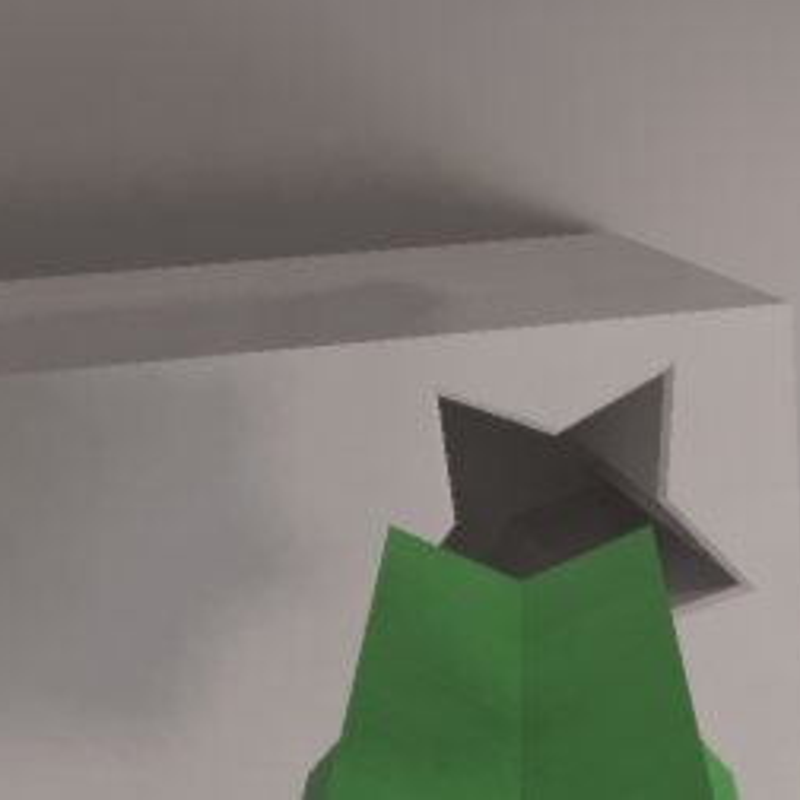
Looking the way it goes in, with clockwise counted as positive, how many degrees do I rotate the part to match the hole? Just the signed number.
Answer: -2

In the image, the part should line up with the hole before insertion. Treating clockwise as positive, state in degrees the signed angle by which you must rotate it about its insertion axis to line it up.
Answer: -2°

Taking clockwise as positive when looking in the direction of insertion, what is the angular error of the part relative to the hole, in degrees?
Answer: 2°

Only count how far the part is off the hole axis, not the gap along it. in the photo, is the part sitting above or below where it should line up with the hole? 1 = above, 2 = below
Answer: 2

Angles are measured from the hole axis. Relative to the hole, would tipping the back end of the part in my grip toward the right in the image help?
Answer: Yes

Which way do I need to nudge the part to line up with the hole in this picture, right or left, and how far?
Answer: Right, 17 mm

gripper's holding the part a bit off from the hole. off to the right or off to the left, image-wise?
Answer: to the left
